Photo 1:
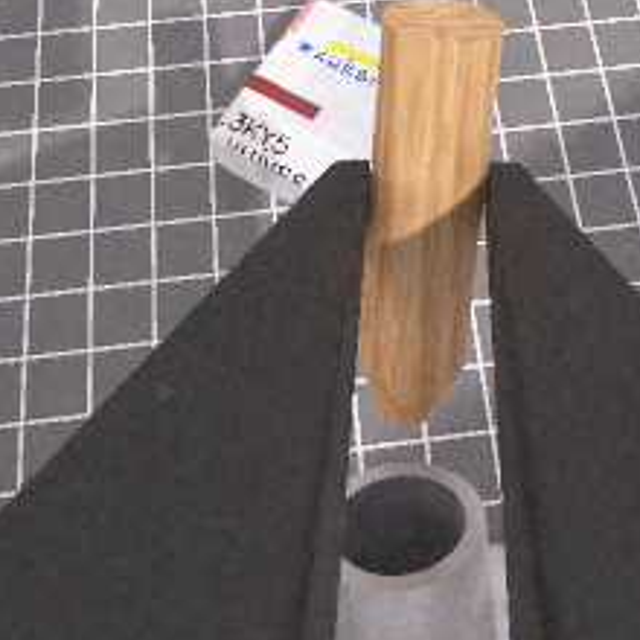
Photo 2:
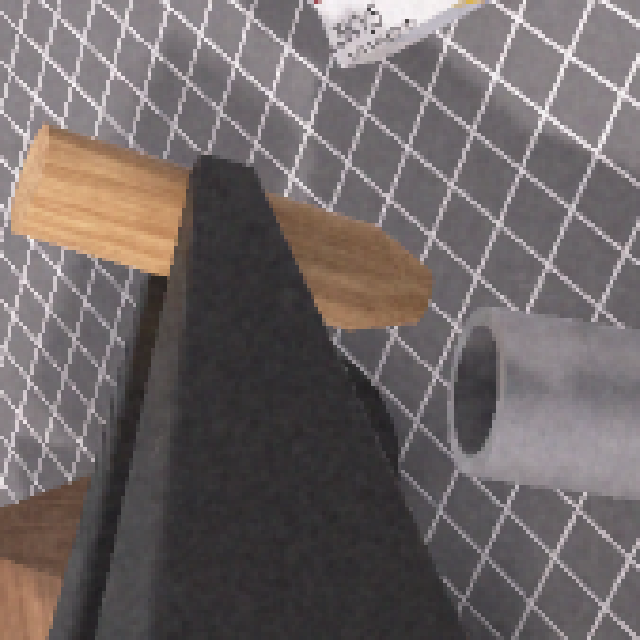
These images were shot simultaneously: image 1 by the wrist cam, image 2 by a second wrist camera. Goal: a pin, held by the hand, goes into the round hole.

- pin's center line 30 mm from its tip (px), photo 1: (434, 110)
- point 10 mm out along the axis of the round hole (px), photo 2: (366, 373)
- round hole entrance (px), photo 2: (475, 389)
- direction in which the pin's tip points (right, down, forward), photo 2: [0.92, 0.31, 0.23]
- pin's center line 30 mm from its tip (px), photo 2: (117, 204)
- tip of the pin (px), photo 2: (418, 294)

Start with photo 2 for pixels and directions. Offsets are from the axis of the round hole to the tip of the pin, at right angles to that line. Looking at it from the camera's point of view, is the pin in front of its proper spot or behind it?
behind
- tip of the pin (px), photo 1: (405, 406)

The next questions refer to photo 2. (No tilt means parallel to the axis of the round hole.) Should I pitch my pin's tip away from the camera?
No.
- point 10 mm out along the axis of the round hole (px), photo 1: (387, 427)
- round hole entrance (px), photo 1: (399, 523)
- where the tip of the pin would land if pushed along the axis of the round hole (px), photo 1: (410, 443)
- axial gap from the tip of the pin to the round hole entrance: 0.42 cm
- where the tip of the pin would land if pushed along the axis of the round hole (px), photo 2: (462, 301)
